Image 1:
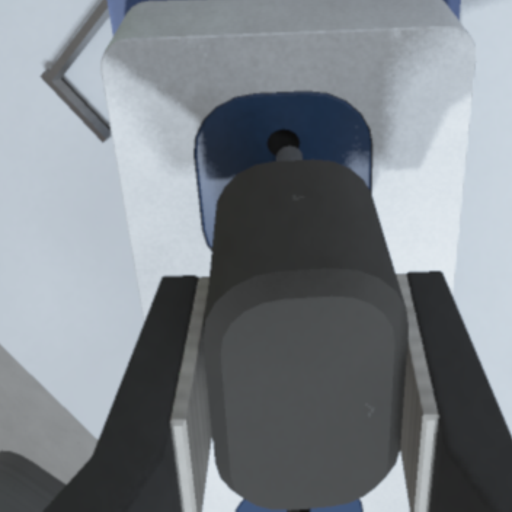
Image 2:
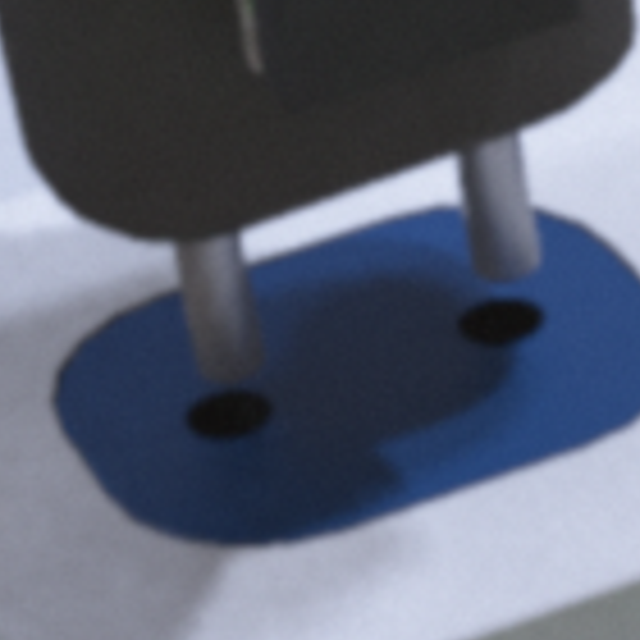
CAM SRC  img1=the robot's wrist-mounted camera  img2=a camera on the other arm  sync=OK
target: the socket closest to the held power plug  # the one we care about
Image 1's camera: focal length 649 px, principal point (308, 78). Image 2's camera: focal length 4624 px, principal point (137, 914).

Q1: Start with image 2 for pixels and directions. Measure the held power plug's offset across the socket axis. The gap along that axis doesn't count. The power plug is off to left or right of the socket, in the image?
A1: Right
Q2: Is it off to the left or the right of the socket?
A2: right
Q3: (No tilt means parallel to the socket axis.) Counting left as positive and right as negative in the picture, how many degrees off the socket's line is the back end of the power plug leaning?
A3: 2°
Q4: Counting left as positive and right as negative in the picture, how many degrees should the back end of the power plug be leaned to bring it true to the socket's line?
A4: -2°
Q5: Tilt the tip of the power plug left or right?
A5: Left
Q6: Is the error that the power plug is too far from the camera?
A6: Yes
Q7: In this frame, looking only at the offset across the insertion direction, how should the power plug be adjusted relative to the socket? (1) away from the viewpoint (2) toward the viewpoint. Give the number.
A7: 2
